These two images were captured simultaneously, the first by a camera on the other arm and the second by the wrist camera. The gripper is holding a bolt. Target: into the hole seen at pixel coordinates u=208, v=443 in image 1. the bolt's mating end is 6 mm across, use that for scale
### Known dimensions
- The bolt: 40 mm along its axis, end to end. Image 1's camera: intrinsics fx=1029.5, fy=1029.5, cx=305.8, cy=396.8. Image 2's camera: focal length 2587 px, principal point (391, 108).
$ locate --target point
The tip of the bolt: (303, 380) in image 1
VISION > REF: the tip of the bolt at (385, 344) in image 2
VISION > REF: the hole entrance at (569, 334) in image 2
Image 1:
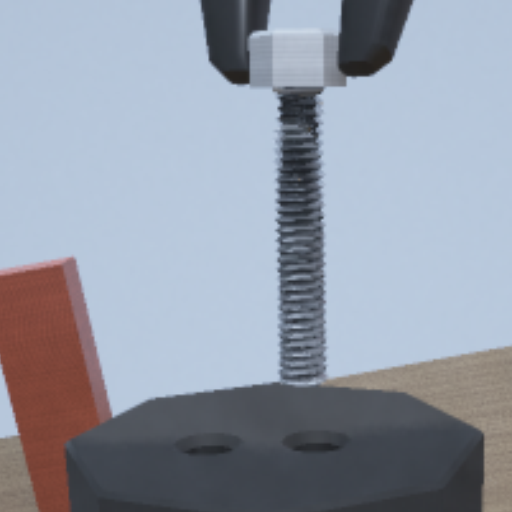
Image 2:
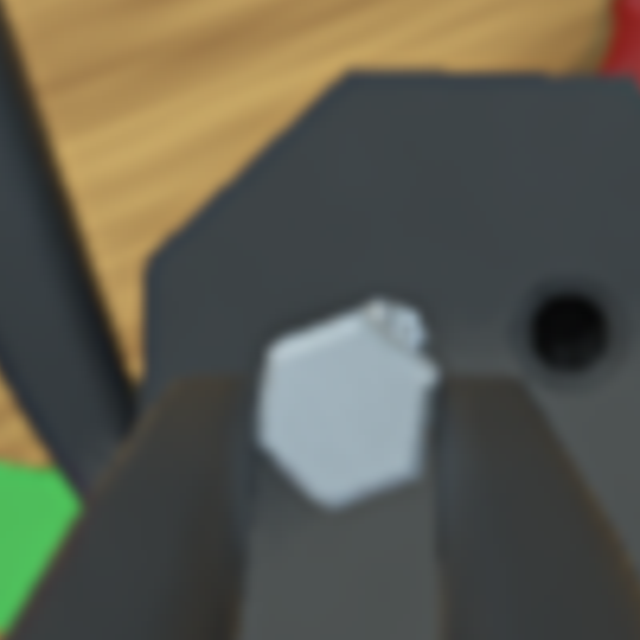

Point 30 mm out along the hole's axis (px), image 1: (195, 206)
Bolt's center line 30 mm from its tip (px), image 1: (298, 124)
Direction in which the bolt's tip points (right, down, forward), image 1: [0.01, 0.96, 0.28]
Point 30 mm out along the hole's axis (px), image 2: (582, 382)
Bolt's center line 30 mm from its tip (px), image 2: (356, 393)
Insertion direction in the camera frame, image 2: [0.04, -0.01, 1.00]
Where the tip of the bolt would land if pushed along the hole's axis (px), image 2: (390, 331)
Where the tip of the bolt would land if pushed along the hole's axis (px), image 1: (304, 453)
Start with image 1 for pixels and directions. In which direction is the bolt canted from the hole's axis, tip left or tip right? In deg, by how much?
Left, 1 degree
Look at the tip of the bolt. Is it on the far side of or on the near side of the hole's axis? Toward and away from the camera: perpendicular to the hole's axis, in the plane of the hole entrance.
Near side
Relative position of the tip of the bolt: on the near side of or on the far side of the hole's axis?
Near side
